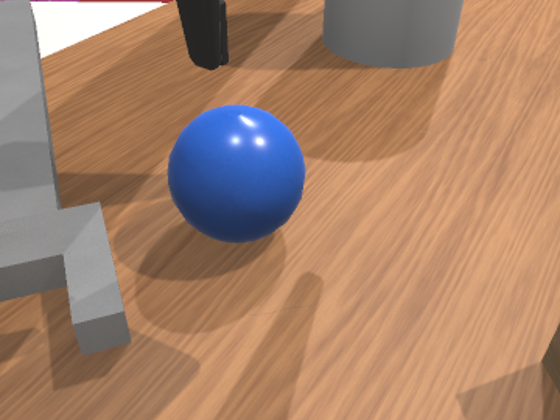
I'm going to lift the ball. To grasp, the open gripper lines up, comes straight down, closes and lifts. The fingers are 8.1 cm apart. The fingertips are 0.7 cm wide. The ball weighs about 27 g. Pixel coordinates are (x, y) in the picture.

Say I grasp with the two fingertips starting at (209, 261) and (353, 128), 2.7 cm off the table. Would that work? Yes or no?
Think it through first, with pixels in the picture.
Way in: clear.
The fingers overlap it by 0.8 cm from their tips.
They only catch its edge, so the first finger pushes it aside.
Answer: No
